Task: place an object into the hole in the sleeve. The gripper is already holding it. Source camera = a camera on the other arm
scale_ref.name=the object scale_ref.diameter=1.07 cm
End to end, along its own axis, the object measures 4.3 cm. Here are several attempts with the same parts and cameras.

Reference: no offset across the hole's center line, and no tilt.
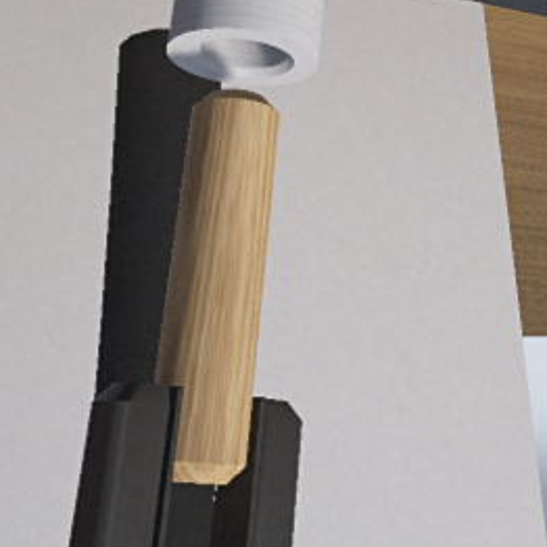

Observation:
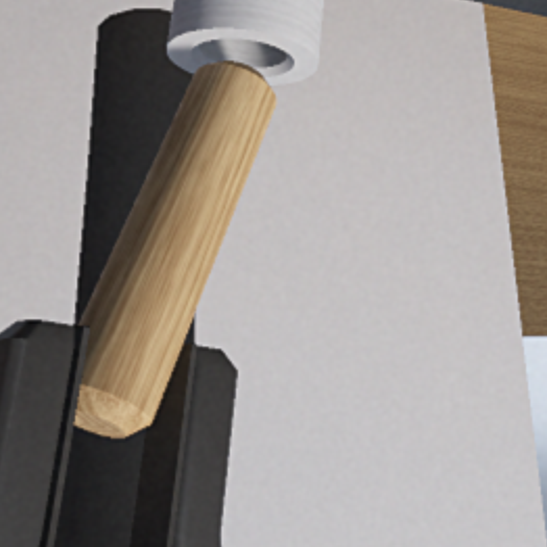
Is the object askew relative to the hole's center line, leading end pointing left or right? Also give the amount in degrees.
14° right
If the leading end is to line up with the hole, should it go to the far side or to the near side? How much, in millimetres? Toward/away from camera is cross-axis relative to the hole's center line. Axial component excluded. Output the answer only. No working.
0 mm
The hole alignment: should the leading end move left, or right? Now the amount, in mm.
0 mm
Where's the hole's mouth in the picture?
(242, 59)

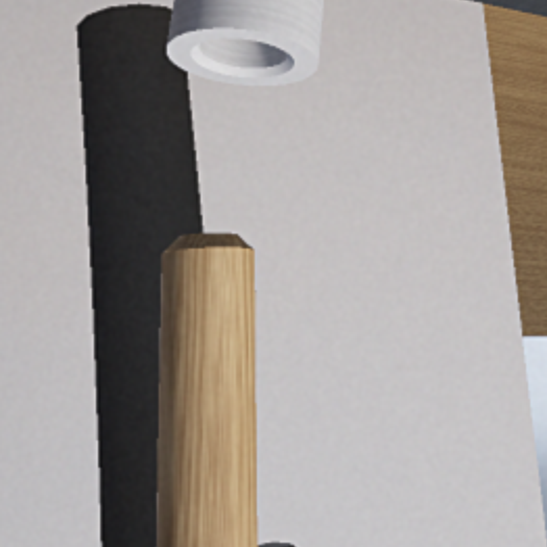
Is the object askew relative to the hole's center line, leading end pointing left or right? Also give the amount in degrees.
7° left
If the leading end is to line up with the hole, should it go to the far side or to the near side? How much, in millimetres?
2 mm to the near side
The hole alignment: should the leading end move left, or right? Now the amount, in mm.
2 mm right
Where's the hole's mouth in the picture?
(242, 59)

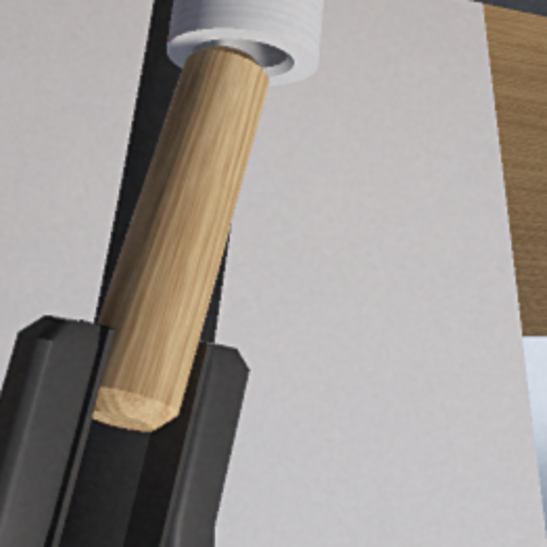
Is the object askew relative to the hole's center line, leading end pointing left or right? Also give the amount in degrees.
9° right
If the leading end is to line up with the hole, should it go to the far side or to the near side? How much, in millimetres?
1 mm to the far side
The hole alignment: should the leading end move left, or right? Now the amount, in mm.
1 mm right
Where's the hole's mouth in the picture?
(242, 59)

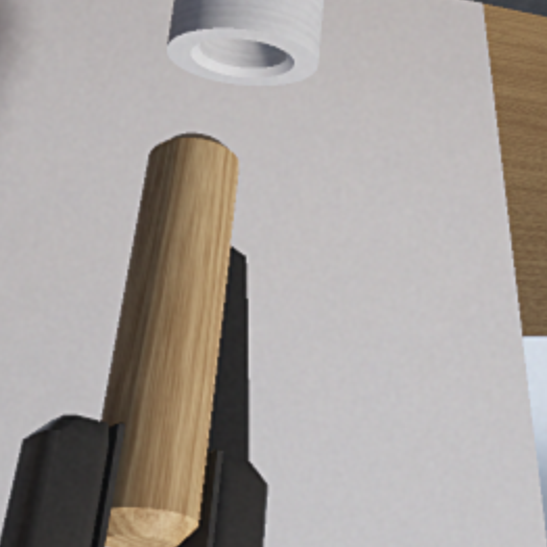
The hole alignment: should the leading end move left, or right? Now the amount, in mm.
4 mm right
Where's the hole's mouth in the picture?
(242, 59)

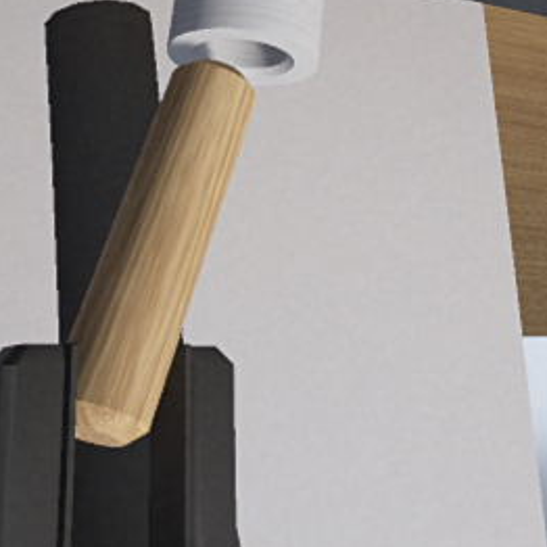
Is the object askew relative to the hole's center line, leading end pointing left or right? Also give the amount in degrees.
11° right
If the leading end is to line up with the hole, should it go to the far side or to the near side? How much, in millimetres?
1 mm to the far side
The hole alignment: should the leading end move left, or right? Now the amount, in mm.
3 mm right
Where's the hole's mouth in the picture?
(242, 59)

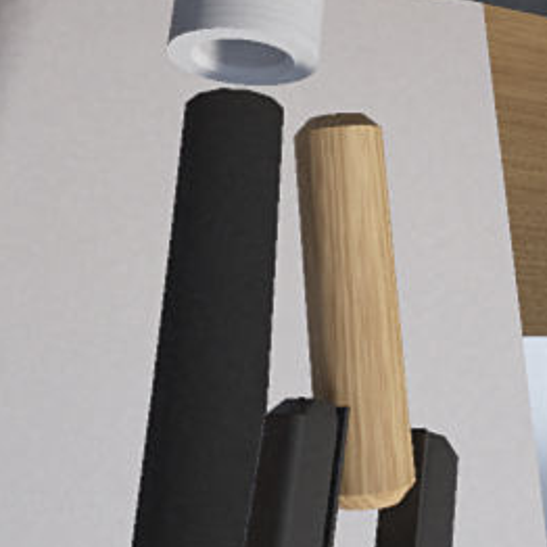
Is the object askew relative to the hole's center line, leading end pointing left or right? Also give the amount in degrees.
9° left
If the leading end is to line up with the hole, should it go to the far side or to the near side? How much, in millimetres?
3 mm to the far side
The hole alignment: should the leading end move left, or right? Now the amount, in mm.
12 mm left
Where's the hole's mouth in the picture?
(242, 59)

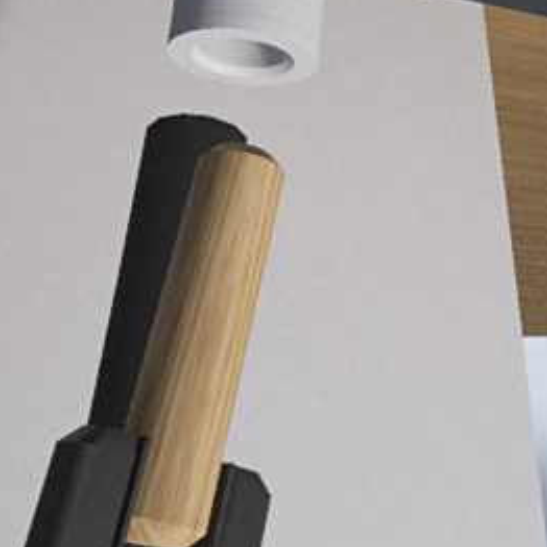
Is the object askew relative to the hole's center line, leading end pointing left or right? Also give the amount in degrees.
7° right
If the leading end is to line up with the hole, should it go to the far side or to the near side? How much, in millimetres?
2 mm to the near side
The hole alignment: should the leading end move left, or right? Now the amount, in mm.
2 mm left
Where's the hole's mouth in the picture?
(242, 59)
